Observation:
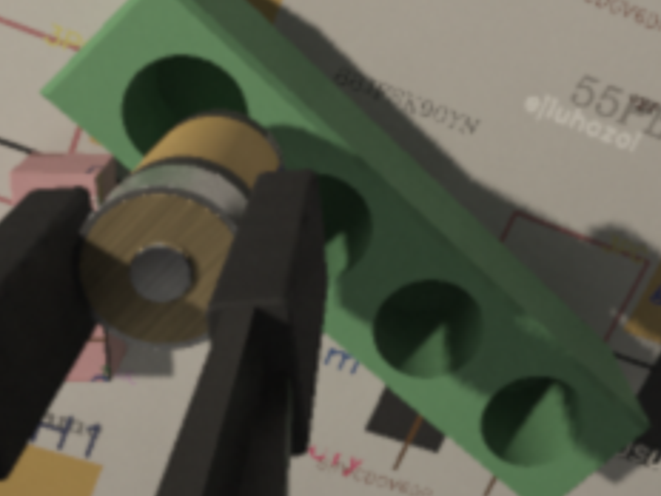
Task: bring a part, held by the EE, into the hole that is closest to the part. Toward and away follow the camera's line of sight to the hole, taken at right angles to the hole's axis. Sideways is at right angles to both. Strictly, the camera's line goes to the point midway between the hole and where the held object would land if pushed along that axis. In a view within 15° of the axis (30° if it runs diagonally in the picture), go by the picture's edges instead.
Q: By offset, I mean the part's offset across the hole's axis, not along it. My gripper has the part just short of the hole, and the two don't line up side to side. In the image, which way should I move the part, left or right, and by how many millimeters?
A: Left, 12.3 mm
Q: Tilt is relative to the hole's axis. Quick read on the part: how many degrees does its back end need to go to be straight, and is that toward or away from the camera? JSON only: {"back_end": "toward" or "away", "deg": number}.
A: {"back_end": "away", "deg": 4}
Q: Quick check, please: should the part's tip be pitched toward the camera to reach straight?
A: Yes
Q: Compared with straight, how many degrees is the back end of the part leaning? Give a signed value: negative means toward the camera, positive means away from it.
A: -4°
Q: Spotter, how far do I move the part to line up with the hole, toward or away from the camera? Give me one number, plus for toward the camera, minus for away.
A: +1.9 mm
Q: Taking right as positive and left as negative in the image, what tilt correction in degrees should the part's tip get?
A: -3°
